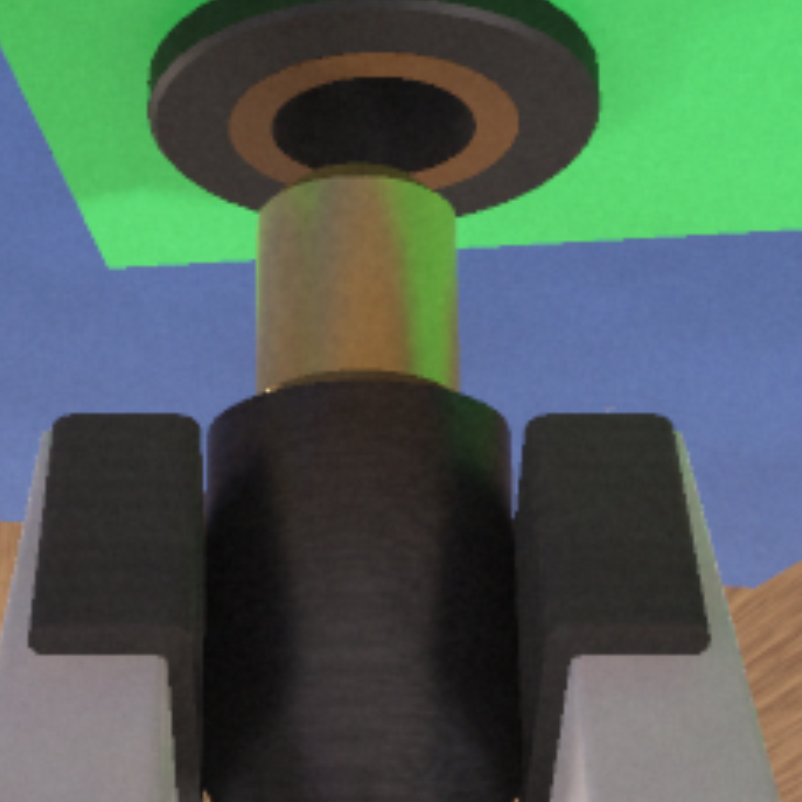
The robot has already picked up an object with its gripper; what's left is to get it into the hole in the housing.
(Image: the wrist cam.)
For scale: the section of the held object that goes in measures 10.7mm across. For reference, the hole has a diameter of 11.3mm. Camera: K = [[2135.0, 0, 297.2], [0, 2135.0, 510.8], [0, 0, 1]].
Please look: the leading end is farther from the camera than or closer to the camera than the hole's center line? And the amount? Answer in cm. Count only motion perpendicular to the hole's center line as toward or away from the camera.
closer, 0.1 cm
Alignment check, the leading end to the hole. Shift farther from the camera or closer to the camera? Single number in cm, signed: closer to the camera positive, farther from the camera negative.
-0.1
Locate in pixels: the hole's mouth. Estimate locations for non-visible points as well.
x=373, y=128
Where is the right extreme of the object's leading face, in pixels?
x=425, y=195
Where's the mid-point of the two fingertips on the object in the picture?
x=359, y=529
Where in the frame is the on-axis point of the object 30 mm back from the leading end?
x=361, y=740
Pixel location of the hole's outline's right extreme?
x=475, y=126
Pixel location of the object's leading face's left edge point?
x=286, y=197
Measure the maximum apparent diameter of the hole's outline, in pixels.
204 px
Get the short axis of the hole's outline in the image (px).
101 px
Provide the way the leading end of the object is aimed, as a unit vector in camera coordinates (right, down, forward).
[0.00, -0.94, 0.33]
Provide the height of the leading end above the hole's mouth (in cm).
0.5 cm
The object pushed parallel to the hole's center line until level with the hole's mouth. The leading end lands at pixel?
x=355, y=119
